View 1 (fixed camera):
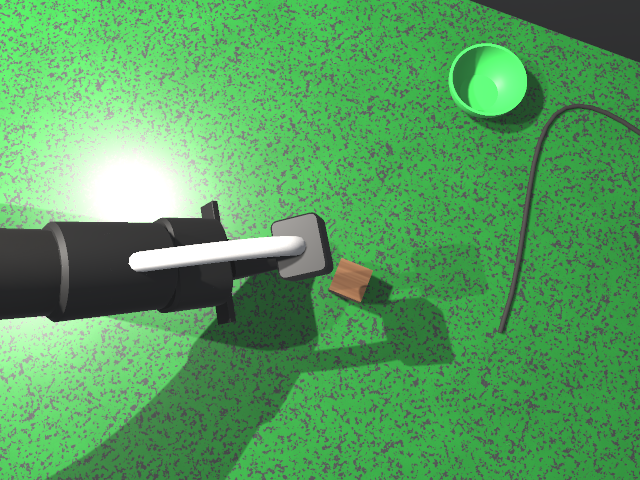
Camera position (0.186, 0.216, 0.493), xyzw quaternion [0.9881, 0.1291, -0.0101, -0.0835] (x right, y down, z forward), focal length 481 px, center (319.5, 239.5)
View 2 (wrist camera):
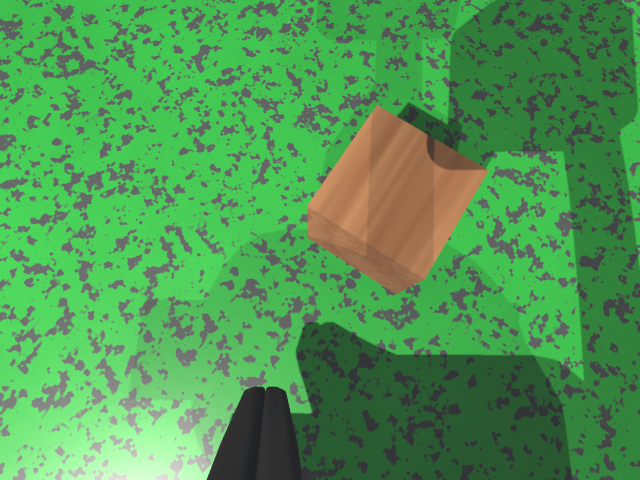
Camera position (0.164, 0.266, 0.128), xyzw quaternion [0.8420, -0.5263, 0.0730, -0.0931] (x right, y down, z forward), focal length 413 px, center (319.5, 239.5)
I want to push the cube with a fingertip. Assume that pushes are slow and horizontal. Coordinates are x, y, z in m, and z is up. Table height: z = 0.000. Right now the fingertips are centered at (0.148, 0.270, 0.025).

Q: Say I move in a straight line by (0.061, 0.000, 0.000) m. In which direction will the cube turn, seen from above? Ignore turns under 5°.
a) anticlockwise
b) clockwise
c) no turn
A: b

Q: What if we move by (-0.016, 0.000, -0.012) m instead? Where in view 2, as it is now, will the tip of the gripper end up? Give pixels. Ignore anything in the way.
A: (240, 451)

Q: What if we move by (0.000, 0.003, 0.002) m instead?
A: (253, 391)

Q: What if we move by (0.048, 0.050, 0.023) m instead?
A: (152, 91)
